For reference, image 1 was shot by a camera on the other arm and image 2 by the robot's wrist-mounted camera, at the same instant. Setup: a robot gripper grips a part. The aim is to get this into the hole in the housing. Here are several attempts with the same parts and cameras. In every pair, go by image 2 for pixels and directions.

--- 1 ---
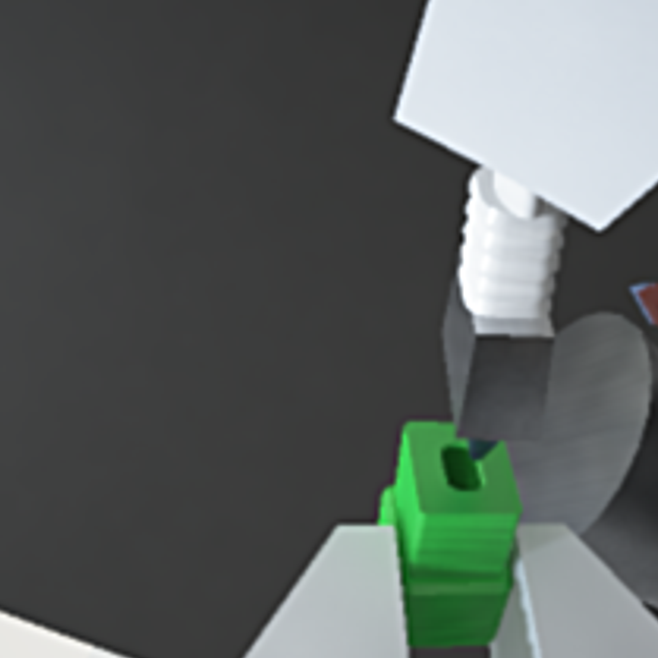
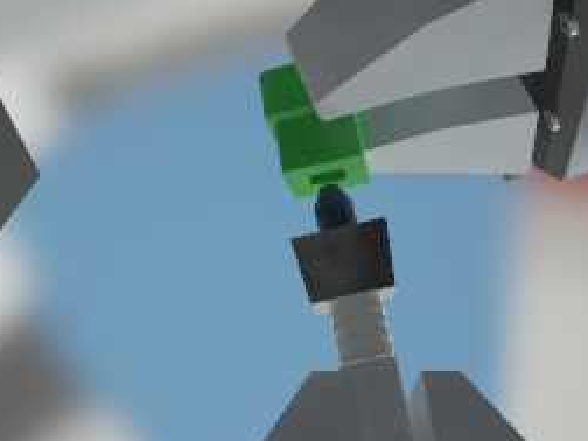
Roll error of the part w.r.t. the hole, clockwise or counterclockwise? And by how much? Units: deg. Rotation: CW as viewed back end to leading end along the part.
Clockwise, 4 degrees
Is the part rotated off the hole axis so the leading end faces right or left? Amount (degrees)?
Left, 3 degrees
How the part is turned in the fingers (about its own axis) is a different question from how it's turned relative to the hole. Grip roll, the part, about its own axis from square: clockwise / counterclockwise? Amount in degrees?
Counterclockwise, 13 degrees
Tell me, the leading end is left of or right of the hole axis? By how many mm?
Left, 0.1 mm
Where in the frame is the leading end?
[328, 186]

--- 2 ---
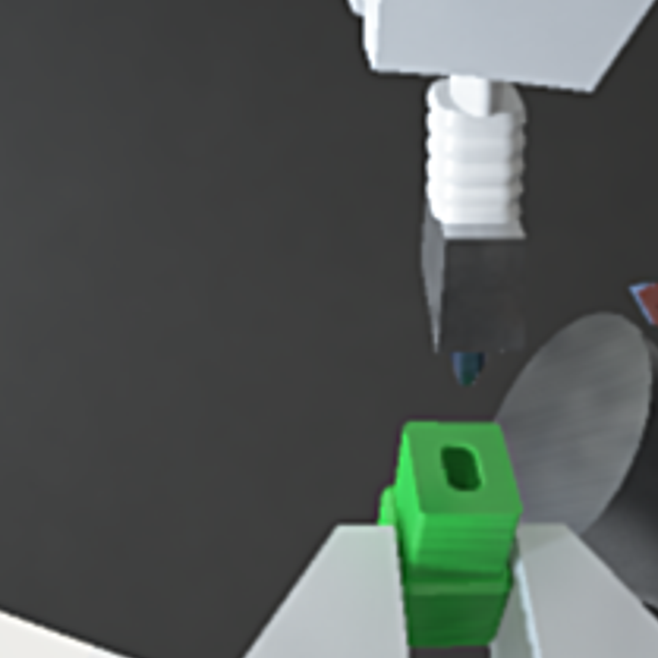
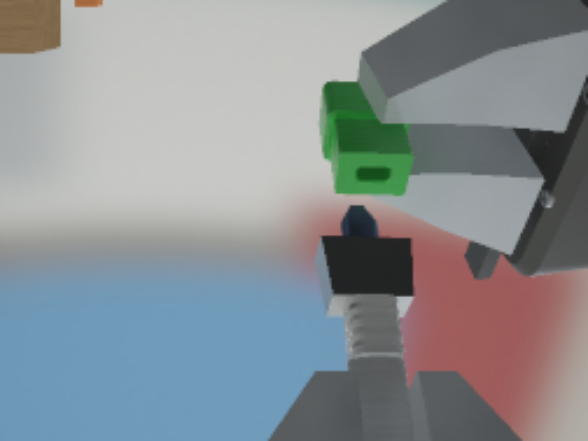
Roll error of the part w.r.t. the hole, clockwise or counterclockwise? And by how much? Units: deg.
Clockwise, 3 degrees
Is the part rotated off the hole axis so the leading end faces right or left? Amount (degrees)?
Right, 1 degree
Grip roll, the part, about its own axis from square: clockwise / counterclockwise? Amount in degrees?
Clockwise, 3 degrees
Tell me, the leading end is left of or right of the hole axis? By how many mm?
Left, 4.6 mm
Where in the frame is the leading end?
[356, 207]

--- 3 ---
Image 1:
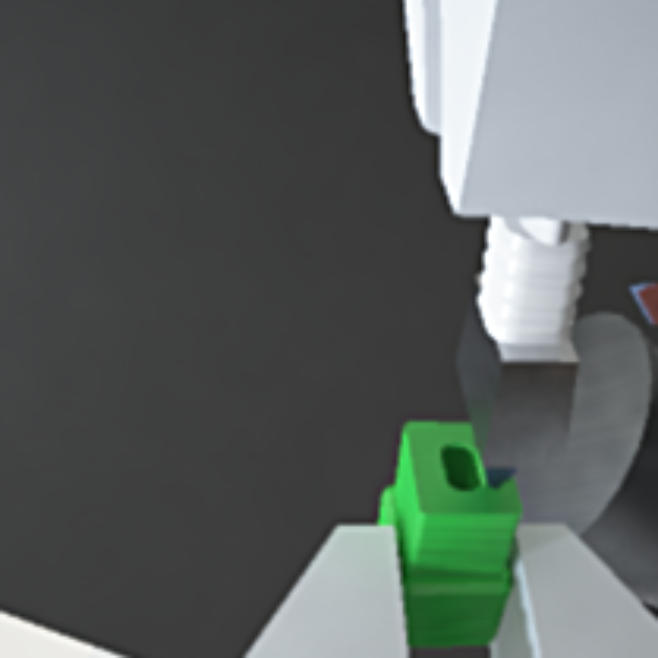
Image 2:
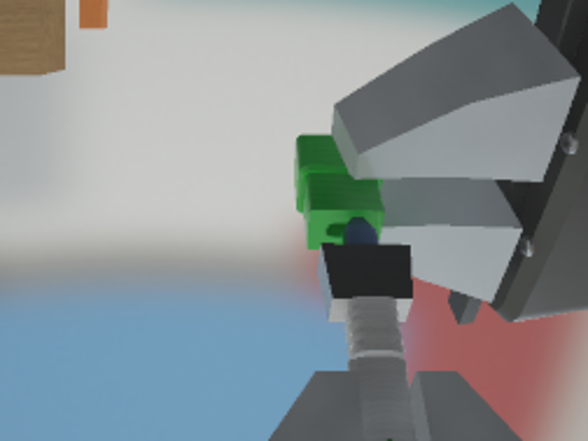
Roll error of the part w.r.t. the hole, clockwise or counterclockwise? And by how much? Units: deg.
0 degrees
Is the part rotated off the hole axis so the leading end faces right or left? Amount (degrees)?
0 degrees
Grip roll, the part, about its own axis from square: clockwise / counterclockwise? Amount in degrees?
0 degrees
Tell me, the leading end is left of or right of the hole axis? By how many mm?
Right, 2.9 mm
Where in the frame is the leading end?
[357, 220]

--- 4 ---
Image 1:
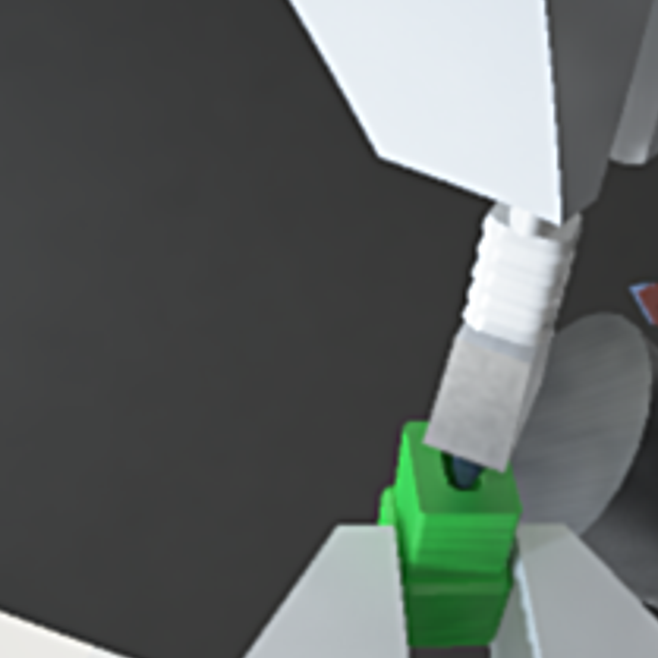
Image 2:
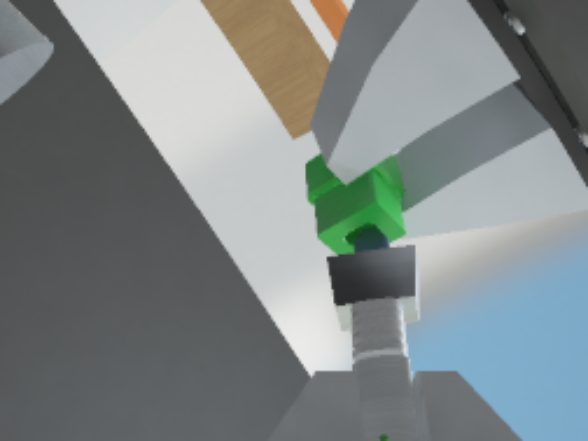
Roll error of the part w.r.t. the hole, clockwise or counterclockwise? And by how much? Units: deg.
Clockwise, 26 degrees
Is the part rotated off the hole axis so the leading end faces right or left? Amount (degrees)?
Right, 2 degrees
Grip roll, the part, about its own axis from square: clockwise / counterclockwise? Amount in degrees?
Counterclockwise, 16 degrees
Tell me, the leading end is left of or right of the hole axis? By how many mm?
Right, 1.9 mm
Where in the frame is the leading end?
[370, 230]
